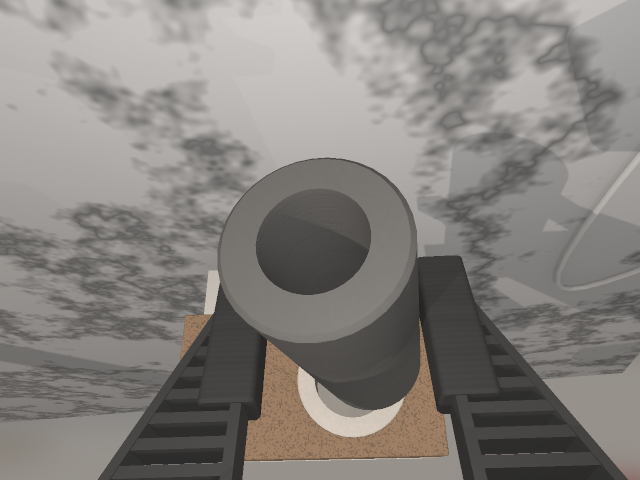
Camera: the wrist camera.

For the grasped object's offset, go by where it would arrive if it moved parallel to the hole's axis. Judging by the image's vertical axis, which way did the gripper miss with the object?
Down
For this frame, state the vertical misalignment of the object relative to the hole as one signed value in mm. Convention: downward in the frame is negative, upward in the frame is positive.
-3.4 mm
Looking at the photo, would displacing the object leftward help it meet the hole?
Yes
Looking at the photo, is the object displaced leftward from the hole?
No
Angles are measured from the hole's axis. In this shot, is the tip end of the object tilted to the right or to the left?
It's tilted to the right.
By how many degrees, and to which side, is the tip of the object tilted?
8° to the right
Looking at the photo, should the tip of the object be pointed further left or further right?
It should be pointed further left.
